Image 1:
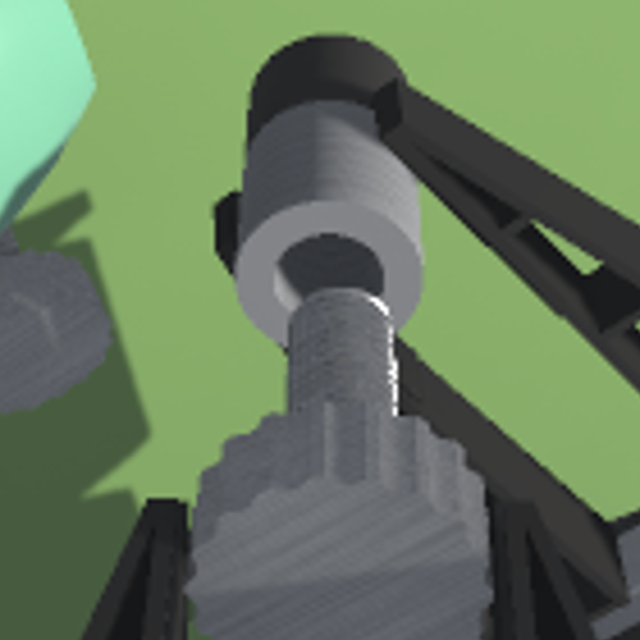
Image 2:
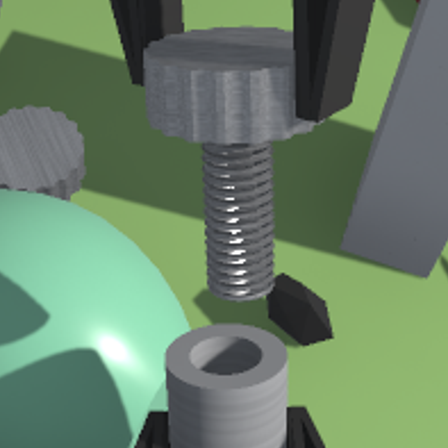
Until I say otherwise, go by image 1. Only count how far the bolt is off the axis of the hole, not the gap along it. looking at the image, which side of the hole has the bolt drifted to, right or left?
right
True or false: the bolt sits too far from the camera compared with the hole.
False
